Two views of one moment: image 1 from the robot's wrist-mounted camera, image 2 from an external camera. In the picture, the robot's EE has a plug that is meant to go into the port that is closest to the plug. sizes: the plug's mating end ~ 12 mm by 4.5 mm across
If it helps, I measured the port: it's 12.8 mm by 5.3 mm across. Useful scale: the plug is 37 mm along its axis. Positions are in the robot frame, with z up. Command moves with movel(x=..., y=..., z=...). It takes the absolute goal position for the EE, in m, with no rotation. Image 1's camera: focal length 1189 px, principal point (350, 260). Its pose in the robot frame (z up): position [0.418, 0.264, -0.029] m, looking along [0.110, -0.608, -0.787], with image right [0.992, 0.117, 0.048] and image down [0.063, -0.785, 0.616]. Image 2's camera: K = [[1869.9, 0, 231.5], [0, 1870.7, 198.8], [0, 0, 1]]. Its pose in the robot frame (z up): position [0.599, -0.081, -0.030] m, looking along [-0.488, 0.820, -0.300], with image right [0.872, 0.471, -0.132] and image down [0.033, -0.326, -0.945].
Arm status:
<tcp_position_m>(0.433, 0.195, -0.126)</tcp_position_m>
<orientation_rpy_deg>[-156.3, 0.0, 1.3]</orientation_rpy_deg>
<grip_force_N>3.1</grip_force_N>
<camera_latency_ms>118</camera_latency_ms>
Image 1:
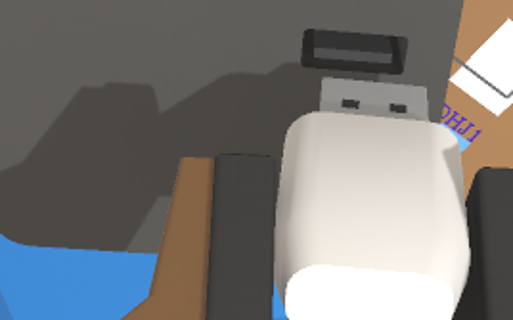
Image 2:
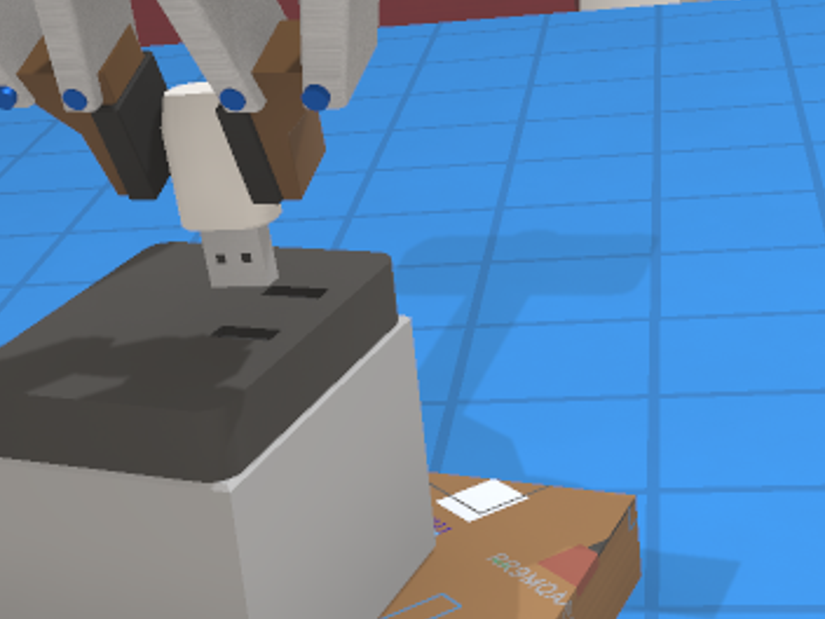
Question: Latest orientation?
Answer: [-156.3, 0.0, 1.3]
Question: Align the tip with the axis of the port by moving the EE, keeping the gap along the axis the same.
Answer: movel(x=0.431, y=0.195, z=-0.126)
